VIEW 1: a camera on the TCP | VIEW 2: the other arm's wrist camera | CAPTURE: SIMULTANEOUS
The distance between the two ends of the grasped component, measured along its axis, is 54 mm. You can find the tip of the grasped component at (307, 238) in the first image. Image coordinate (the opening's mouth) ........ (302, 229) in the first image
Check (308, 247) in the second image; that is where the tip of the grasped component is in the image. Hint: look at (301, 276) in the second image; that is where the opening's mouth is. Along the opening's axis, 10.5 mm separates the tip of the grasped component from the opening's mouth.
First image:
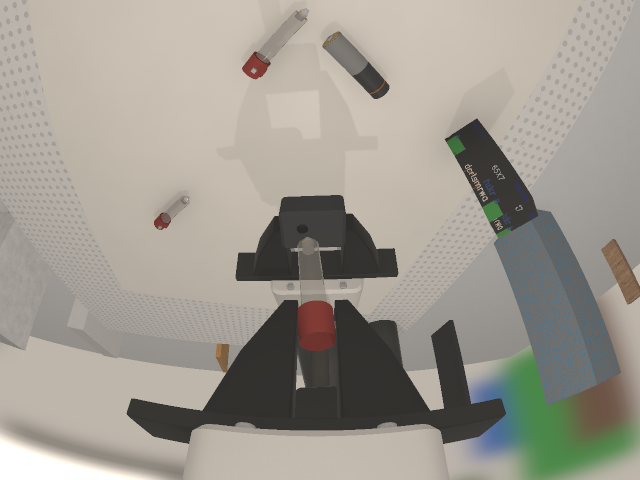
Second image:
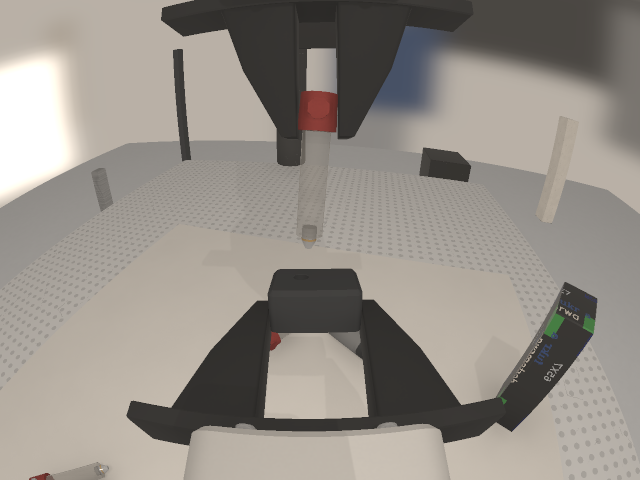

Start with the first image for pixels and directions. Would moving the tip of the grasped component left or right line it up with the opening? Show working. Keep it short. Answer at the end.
Tip at (307, 238), opening at (302, 229)
Gap along the axis ≈ 10.5 mm
Pushed straight in, it lands at (307, 225)
Its miss has a component of 5.3 px right
Scale that way ≈ 2.06 px/mm
Offset = 5.3 / 2.06 = 2.6 mm
Answer: left

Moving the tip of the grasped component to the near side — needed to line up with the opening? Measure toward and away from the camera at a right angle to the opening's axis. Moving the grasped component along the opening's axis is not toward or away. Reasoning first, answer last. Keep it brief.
The first image: tip at (307, 238), opening at (302, 229)
The second image: tip at (308, 247), opening at (301, 276)
Let g be the gap along the axis, d the offset away from the first image's camera, and s the offset to the right in the first image
s ≈ 2.6 mm
In the first image it looks 4.3 mm out along the axis: 0.59 g + 0.81 d - 0.01 s = 4.3
In the second image it looks 10.4 mm out along the axis: 0.92 g - 0.39 d - 0.06 s = 10.4
Solving: g = 10.5 mm, d = -2.3 mm
Answer: no

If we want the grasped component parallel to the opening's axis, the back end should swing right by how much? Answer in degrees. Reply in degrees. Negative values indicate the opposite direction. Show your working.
Tip at (307, 238)
50 mm back along its center line: (317, 331)
If it were straight, that would be at (304, 329)
The difference has a component of 12.8 px right
At about 2.94 px/mm, that's 12.8 / 2.94 = 4.4 mm
Its back end leans asin(4.4 / 50) = 5° that way, so its tip points left
Answer: -5
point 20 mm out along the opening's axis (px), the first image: (300, 256)
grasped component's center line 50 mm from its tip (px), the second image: (318, 106)
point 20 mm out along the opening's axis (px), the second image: (299, 223)
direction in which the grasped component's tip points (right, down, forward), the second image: [-0.07, 0.95, 0.31]
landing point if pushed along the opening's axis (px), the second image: (308, 274)

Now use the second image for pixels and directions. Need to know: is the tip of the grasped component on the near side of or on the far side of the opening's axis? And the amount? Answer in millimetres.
far side, 1.9 mm

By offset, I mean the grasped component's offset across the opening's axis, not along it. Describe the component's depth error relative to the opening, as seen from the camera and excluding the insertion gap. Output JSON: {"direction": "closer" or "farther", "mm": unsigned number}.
{"direction": "farther", "mm": 1.9}
